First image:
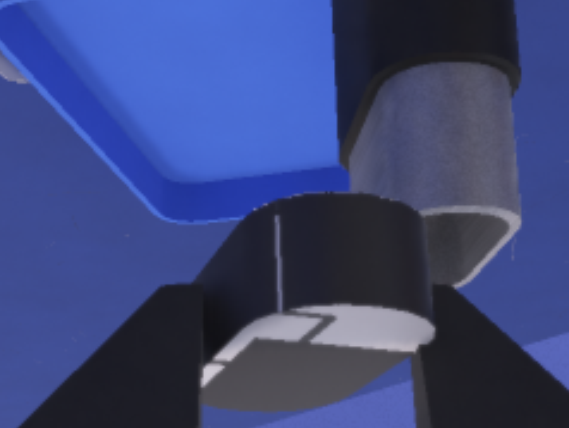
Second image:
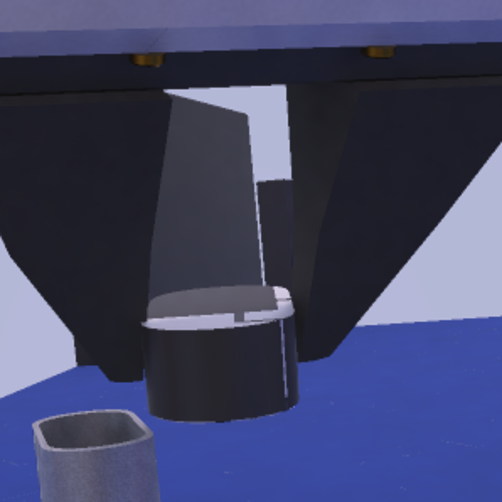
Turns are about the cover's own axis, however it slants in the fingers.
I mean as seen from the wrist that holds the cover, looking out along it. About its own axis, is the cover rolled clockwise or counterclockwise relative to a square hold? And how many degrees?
Clockwise, 19°
